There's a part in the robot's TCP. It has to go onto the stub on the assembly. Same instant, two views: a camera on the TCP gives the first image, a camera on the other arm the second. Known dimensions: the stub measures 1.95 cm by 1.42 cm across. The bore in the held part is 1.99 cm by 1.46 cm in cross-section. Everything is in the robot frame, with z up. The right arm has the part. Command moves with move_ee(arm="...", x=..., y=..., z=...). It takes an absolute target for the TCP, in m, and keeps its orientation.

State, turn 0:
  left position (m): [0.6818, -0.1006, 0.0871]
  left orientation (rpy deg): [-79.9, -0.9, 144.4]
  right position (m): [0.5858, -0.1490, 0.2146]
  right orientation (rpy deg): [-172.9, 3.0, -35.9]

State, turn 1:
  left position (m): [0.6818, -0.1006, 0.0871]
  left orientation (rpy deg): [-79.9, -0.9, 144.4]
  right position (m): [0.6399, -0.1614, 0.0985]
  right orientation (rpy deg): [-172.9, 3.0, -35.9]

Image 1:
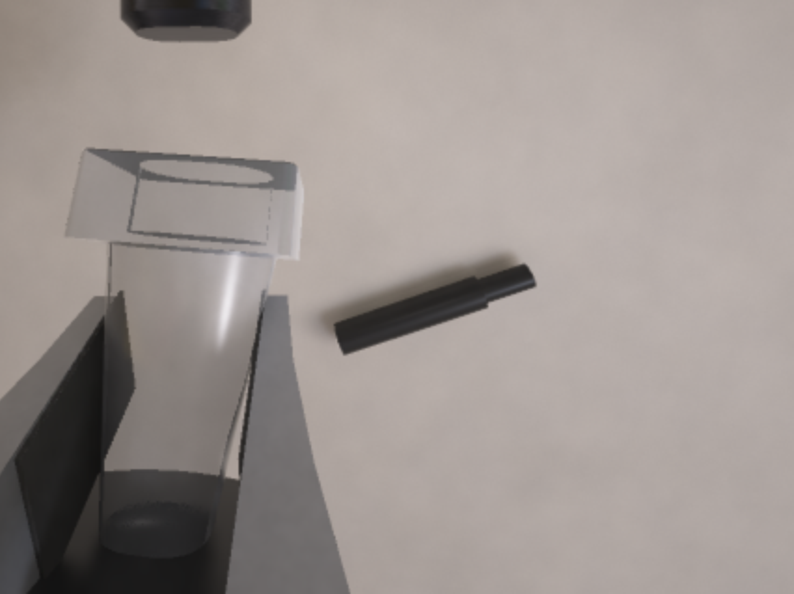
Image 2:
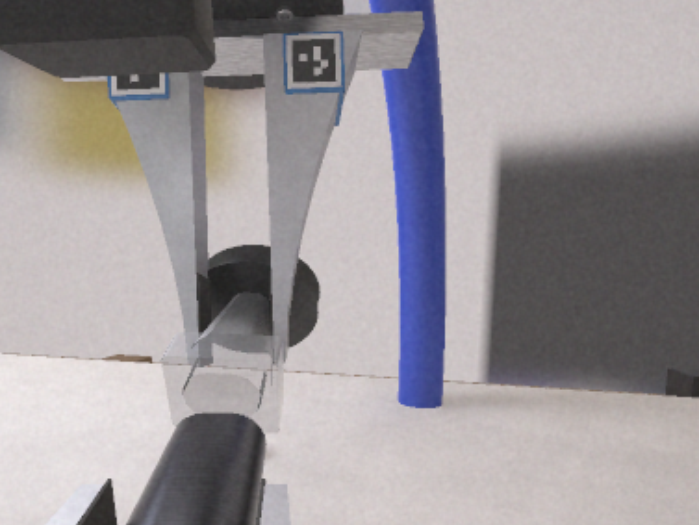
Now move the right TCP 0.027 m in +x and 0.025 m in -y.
move_ee(arm="right", x=0.6669, y=-0.1864, z=0.0985)
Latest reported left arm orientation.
[-79.9, -0.9, 144.4]
